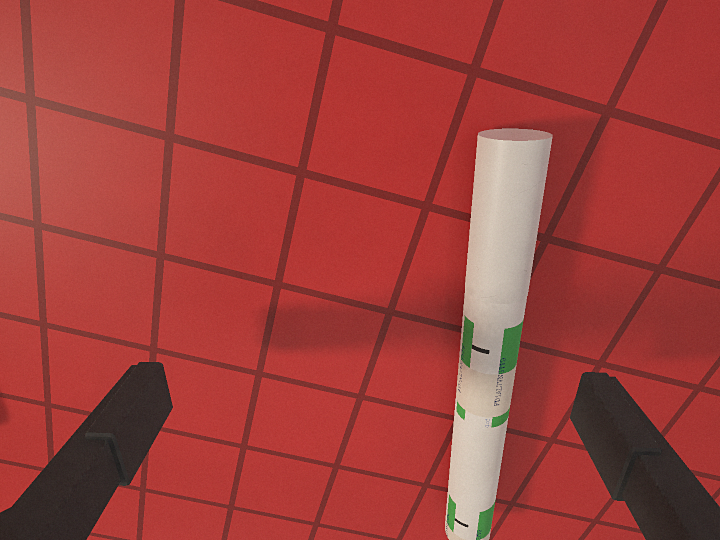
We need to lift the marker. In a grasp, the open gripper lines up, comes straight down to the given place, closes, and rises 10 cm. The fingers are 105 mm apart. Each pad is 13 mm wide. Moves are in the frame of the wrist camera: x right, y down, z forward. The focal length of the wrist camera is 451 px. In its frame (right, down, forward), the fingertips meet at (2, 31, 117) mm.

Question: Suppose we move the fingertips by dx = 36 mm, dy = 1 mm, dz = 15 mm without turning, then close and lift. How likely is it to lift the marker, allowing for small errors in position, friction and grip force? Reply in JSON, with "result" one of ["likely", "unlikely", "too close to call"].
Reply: {"result": "too close to call"}

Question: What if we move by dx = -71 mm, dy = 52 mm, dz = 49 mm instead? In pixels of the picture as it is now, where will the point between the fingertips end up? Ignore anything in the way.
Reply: (173, 497)
